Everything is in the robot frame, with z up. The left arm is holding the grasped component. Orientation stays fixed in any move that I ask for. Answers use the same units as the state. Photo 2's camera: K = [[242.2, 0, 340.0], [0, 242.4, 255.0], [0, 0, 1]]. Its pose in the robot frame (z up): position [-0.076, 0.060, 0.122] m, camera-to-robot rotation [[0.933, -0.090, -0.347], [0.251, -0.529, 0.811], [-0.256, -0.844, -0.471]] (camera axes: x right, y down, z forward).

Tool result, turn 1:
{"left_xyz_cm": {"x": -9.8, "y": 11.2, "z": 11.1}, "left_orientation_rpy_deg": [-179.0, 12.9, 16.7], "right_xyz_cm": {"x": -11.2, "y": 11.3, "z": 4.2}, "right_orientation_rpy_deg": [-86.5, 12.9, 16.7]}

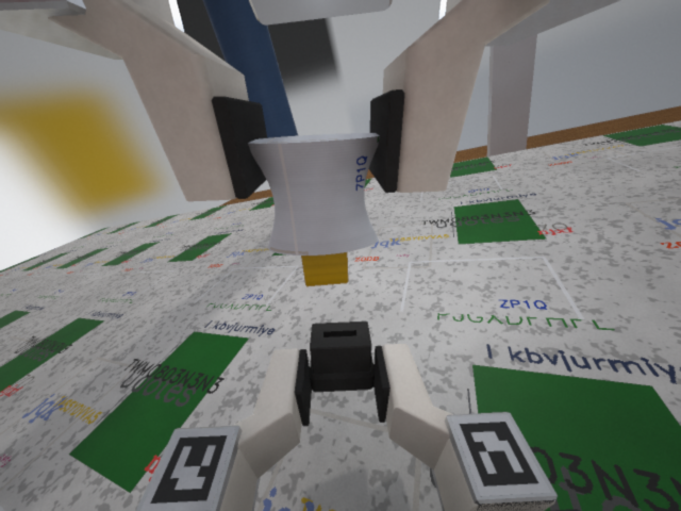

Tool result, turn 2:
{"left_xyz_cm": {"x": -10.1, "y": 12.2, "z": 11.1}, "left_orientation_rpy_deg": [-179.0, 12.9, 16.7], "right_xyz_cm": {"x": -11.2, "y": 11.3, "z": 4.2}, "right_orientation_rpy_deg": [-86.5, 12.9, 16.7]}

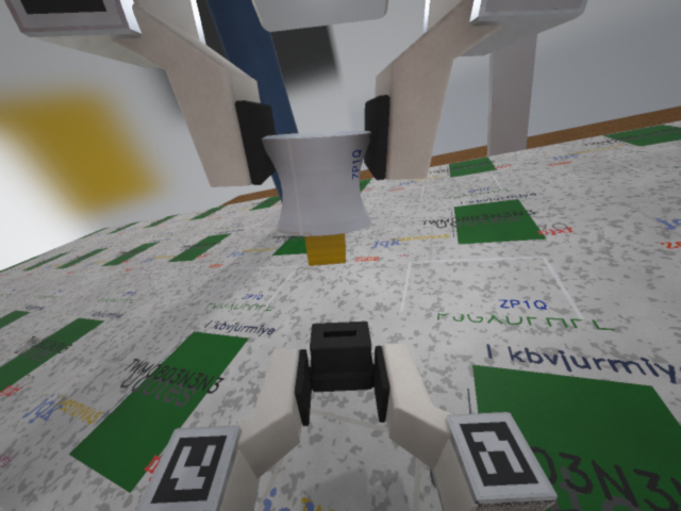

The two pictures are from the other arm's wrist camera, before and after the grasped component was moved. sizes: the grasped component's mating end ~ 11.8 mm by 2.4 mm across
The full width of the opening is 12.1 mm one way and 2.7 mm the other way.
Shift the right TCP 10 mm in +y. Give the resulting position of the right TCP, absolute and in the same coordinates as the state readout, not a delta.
{"x": -11.2, "y": 12.3, "z": 4.2}

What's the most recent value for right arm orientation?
[-86.5, 12.9, 16.7]
